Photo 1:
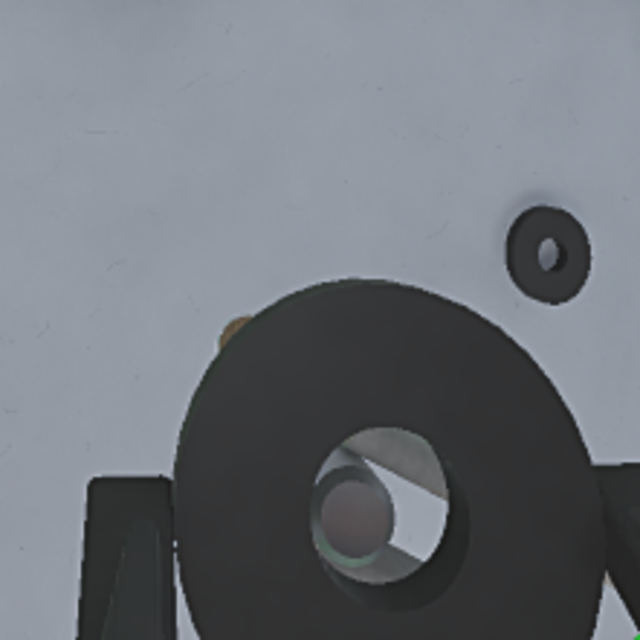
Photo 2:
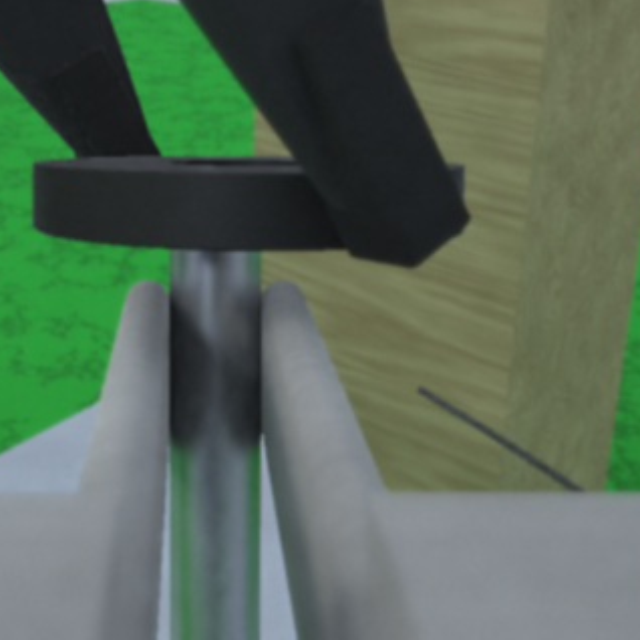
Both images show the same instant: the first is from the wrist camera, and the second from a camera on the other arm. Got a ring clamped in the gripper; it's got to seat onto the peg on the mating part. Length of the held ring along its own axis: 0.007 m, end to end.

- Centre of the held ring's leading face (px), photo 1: [373, 495]
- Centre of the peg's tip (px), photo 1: [354, 519]
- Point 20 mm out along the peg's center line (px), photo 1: [403, 599]
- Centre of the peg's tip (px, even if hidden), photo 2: [215, 232]
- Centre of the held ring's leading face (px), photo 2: [246, 226]
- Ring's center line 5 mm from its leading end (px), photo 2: [246, 182]
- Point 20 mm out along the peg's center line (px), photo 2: [215, 55]
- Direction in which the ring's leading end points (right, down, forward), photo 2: [-0.01, 1.00, 0.03]
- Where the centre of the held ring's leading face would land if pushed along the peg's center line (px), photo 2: [246, 233]
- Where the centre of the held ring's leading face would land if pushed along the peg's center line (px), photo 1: [371, 492]

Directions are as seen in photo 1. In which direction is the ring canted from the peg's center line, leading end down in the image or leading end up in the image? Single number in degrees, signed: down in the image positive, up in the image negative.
0
